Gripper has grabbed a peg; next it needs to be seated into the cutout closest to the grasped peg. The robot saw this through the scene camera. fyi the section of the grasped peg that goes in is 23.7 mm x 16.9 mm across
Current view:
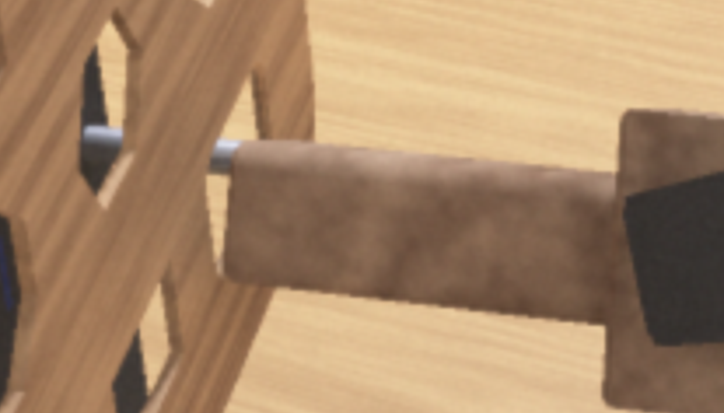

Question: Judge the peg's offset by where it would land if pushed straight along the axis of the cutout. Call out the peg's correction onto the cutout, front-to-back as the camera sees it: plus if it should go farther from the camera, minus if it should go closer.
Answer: +3 mm
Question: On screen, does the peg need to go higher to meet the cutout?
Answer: Yes
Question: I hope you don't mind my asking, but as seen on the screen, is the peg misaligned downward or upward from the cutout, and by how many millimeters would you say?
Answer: Downward, 5 mm
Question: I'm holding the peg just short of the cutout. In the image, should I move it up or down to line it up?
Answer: up
